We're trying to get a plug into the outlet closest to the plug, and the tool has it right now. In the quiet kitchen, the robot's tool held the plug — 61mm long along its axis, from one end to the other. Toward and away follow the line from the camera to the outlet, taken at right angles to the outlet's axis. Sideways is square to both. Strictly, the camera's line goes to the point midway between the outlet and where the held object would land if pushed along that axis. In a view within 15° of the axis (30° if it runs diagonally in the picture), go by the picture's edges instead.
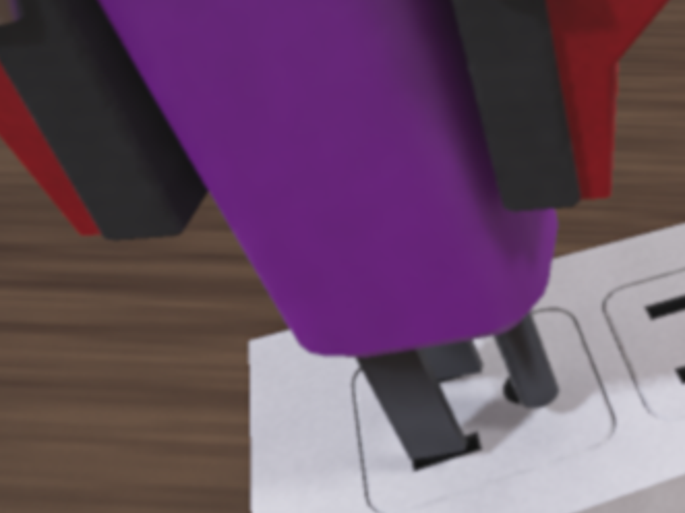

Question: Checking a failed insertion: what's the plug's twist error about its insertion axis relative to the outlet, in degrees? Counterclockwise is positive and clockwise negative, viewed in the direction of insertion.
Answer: -18°

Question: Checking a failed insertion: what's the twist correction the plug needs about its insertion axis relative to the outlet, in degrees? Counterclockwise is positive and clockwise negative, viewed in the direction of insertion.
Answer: 18°

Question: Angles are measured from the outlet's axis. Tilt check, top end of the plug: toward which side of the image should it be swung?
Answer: Right

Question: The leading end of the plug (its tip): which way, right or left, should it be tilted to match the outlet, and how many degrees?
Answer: Left, 5°

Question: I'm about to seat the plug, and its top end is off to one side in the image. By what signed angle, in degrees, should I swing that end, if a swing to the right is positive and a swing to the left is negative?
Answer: 5°

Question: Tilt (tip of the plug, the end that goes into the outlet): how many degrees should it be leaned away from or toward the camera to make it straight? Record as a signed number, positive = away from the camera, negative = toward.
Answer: 5°

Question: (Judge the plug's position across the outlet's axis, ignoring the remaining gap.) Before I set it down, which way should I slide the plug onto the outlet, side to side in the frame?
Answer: Left

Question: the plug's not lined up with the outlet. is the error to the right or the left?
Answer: to the right

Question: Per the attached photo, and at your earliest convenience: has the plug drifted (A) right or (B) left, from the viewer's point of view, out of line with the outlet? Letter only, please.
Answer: A

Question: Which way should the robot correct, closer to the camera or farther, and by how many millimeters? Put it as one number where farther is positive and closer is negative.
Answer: +3.8 mm

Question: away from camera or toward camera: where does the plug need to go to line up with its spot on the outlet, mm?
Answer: away from camera, 3.8 mm

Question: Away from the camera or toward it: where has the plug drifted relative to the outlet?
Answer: Toward it
